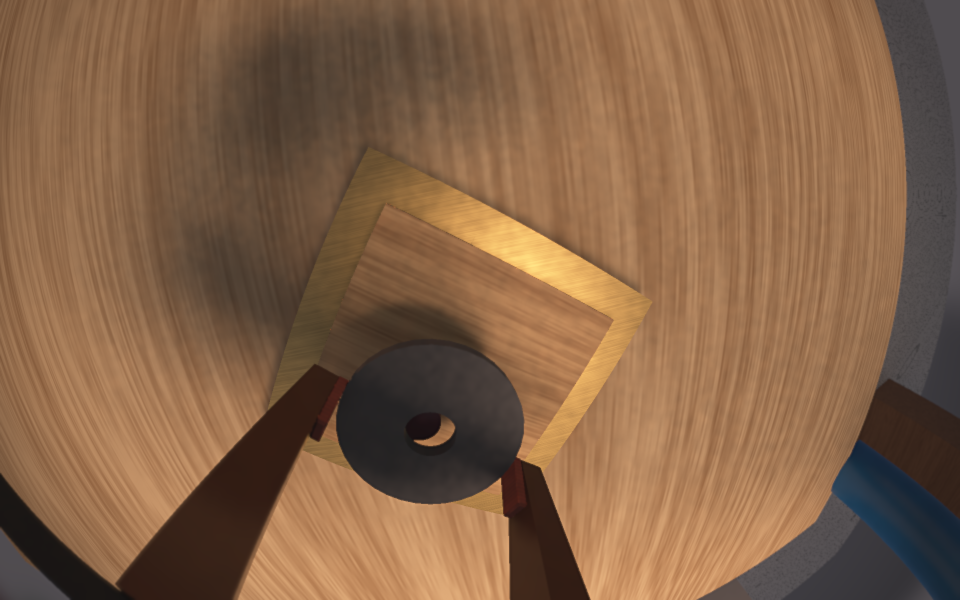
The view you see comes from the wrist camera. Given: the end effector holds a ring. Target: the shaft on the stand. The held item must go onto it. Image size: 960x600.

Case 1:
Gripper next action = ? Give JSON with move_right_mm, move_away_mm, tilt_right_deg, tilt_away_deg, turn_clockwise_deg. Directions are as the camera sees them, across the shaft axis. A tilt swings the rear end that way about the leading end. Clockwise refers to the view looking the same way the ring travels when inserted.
{"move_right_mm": -3.1, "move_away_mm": 1.8, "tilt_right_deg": 0, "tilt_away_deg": 4, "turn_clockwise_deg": 0}
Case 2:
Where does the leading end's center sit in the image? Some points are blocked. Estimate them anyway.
(430, 425)
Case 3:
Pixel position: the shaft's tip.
(418, 422)
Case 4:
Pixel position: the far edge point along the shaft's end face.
(418, 440)
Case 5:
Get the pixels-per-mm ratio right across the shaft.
3.8
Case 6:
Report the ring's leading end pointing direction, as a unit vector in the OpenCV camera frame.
[-0.13, -0.19, 0.97]
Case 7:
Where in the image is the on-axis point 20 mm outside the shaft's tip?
(417, 472)
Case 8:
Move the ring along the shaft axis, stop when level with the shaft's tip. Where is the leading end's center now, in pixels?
(429, 417)
